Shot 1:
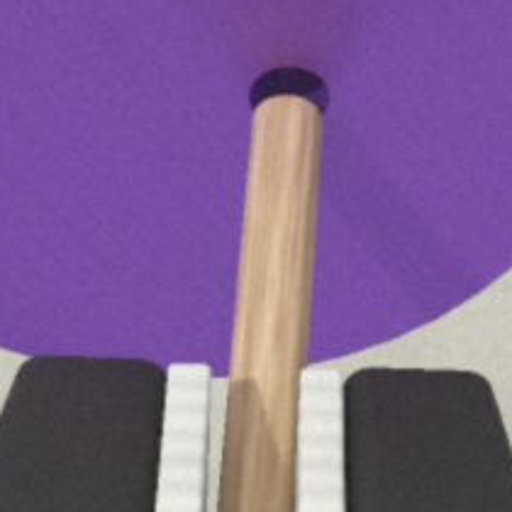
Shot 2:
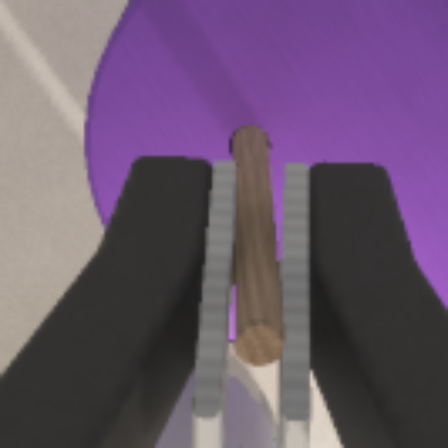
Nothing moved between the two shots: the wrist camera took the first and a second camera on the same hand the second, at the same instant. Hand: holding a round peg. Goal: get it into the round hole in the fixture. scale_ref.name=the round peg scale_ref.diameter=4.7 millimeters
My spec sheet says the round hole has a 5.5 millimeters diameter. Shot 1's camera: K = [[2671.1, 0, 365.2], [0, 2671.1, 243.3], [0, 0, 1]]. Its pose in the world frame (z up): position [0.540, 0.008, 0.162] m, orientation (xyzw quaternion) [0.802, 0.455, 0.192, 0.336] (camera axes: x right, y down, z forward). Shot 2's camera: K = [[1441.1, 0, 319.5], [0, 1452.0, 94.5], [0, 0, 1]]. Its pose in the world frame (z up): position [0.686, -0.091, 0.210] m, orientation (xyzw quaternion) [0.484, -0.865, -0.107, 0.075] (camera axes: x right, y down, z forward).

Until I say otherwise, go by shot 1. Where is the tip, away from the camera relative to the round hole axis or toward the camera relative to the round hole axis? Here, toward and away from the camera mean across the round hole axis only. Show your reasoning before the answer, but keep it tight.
Shot 1: tip at x=288, y=117, round hole at x=289, y=97
Shot 2: tip at x=250, y=141, round hole at x=249, y=145
Let g be the gap along the axis, d the offset away from shot 1's camera, and s the offset to the right in shot 1
s ≈ -0.1 mm
In shot 1 it looks 1.3 mm out along the axis: 0.67 g + 0.74 d = 1.3
In shot 2 it looks -0.5 mm out along the axis: 0.29 g - 0.96 d + 0.05 s = -0.5
Solving: g = 1.0 mm, d = 0.8 mm
So: Away

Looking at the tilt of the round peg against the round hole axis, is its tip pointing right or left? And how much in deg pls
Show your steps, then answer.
Tip at x=288, y=117
30 mm back along its center line: x=261, y=458
If it were straight, that would be at x=278, y=461
The difference has a component of 17.6 px left
At about 16.88 px/mm, that's 17.6 / 16.88 = 1.0 mm
Its rear end leans asin(1.0 / 30) = 2° that way, so its tip points right
So: Right, 2°

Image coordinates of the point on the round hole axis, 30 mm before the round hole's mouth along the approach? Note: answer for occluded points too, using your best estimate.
x=280, y=438

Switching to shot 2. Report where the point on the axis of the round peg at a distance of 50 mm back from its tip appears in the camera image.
x=257, y=295

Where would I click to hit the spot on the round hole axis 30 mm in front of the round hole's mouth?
x=244, y=224

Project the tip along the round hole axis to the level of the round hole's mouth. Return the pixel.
x=250, y=139

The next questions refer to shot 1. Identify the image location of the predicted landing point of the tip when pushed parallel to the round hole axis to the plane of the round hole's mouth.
x=288, y=106

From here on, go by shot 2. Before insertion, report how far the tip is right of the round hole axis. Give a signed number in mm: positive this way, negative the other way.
0.0
